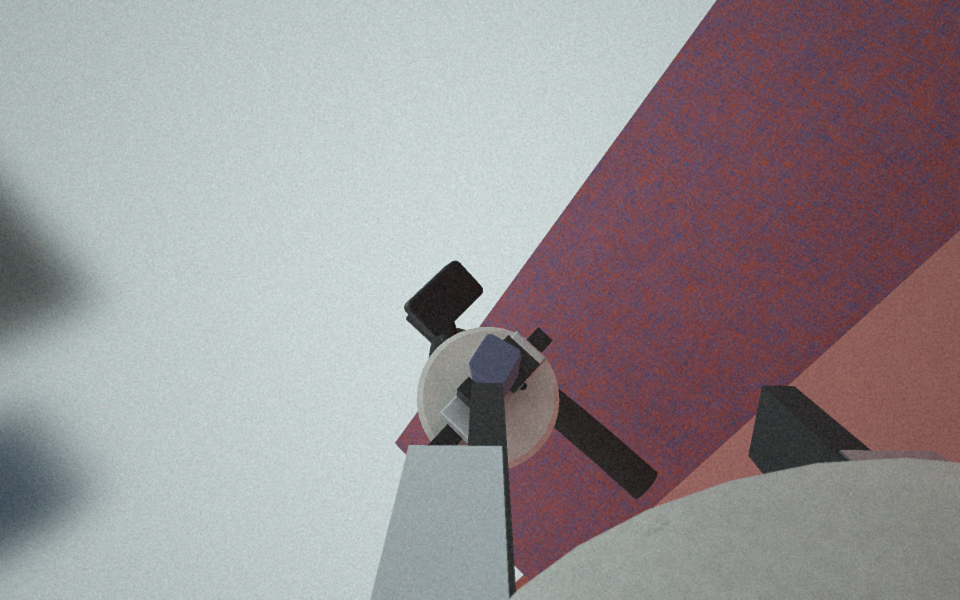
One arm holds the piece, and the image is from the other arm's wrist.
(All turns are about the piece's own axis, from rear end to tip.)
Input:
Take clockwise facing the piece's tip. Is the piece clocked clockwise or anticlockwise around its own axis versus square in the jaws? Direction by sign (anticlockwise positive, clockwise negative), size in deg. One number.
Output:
11
